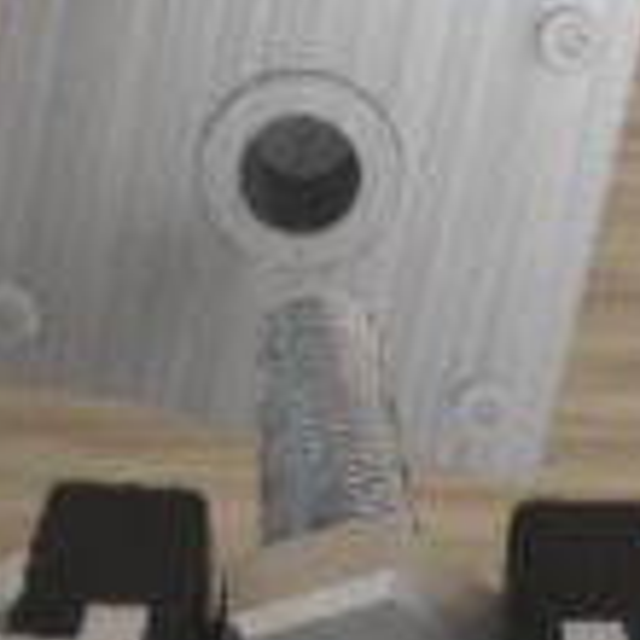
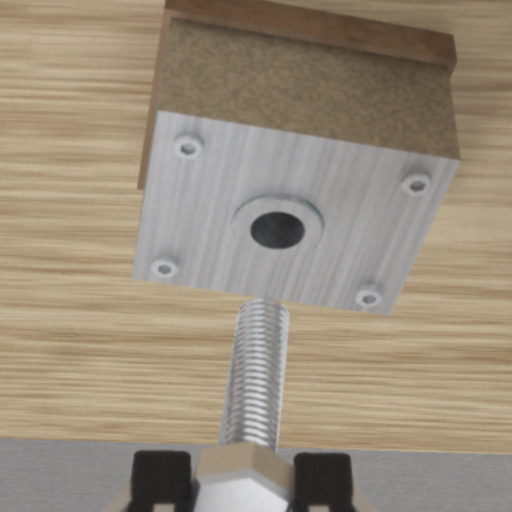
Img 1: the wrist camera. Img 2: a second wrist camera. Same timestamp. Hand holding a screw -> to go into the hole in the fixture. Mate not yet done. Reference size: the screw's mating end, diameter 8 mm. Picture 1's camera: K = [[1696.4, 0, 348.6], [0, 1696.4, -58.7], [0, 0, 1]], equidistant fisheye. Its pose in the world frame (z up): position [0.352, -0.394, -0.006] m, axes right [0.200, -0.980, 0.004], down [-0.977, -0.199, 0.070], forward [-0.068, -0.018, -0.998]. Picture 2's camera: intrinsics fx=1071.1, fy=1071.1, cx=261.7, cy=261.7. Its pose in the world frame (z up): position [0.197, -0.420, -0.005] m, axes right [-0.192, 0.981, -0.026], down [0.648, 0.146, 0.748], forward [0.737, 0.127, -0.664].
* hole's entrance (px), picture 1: (299, 175)
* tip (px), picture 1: (319, 342)
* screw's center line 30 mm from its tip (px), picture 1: (348, 631)
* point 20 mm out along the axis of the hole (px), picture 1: (291, 241)
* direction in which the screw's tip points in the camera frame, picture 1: [-0.06, -0.23, 0.97]
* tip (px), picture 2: (263, 315)
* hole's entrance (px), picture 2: (277, 230)
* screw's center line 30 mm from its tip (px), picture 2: (244, 471)
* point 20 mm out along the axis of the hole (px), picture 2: (275, 324)
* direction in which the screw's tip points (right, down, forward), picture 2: [0.08, -0.63, 0.77]
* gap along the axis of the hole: 23 mm
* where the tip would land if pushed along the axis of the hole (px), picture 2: (267, 206)
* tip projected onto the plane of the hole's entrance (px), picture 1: (323, 250)
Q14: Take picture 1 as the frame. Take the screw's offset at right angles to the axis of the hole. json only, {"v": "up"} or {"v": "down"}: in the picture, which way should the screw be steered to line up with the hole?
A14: {"v": "up"}
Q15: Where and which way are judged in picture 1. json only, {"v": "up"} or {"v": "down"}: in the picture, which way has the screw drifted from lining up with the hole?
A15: {"v": "down"}
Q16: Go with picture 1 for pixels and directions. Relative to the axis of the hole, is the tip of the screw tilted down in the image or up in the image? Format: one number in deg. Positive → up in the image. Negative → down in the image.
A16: 9
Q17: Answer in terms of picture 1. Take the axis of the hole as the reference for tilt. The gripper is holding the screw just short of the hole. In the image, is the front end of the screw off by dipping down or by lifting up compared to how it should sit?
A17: up
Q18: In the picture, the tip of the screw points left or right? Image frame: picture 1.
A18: left
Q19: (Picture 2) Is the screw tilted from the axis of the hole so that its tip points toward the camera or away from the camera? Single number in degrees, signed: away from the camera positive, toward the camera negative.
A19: 9
